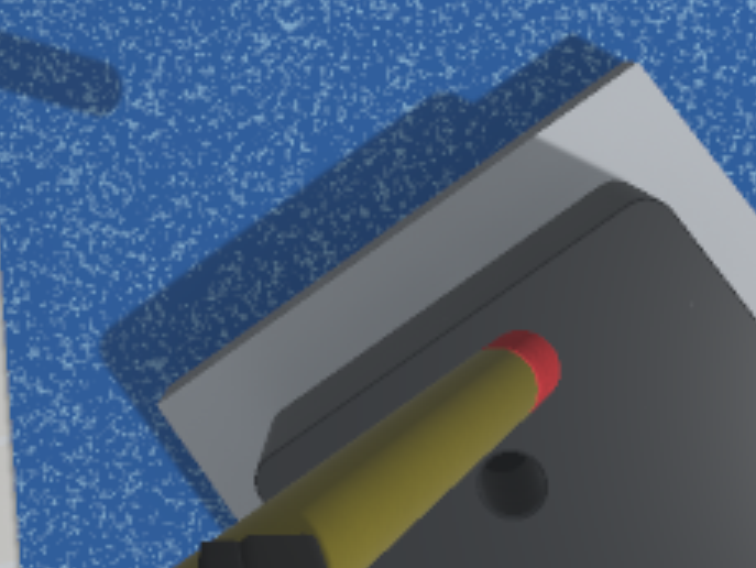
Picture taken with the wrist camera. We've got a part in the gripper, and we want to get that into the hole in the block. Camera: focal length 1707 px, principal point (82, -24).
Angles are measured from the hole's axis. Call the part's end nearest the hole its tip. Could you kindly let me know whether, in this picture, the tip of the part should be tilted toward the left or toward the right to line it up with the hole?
The tip should be tilted toward the left.
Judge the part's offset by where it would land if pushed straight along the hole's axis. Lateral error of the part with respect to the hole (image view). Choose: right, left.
Left
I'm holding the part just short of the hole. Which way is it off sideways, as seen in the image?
Left.
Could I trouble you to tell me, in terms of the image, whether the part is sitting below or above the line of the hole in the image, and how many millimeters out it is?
Above, 29 mm
